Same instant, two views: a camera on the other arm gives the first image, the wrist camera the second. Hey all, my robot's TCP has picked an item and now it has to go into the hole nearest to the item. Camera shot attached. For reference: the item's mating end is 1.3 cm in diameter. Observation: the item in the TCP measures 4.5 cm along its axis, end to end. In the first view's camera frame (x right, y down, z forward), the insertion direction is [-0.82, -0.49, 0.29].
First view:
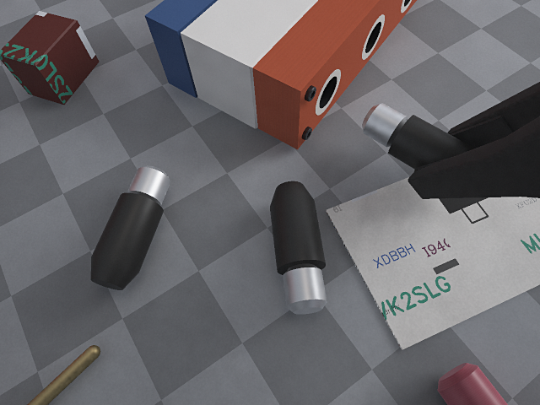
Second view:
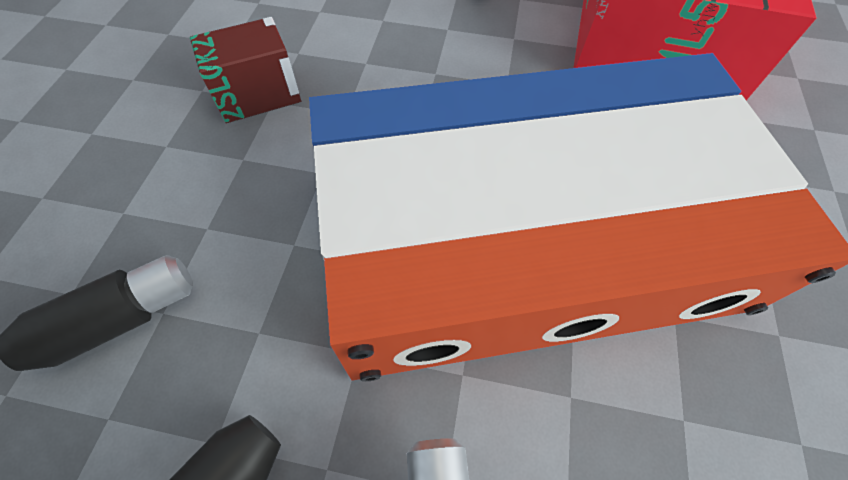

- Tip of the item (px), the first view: x=368, y=116
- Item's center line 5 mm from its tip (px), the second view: x=437, y=466
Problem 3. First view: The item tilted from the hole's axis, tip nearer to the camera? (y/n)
No
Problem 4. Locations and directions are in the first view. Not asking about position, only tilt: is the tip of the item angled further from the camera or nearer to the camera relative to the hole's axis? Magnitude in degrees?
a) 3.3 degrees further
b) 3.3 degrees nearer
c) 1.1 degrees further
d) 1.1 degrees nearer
a
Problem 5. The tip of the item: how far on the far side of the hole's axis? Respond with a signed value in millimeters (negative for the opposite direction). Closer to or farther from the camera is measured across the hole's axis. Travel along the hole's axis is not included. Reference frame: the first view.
-3.1
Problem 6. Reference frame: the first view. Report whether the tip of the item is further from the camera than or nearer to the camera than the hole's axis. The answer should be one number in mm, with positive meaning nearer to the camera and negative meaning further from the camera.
+3.1
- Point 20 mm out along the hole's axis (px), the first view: x=372, y=114
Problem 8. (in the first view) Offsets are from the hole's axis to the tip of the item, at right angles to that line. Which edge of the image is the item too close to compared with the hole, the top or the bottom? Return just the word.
bottom
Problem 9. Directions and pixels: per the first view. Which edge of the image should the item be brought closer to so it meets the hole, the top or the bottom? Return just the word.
top
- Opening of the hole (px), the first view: x=328, y=92
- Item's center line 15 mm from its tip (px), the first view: x=403, y=135
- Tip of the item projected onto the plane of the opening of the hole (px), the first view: x=324, y=94
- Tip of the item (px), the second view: x=435, y=441
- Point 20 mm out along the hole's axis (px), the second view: x=448, y=440
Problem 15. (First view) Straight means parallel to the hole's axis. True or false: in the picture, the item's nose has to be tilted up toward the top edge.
False
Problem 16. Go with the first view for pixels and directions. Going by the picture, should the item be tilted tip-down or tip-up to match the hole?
tip-down
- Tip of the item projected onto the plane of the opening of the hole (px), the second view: x=420, y=353
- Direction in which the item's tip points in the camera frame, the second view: [-0.08, -0.87, 0.48]
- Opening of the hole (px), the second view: x=432, y=353
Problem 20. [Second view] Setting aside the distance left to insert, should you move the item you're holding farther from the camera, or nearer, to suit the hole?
Farther
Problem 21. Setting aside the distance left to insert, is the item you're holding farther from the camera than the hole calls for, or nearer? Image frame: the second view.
Nearer
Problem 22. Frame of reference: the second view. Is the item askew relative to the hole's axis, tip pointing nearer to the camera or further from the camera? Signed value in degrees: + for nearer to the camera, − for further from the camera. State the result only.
-0.3
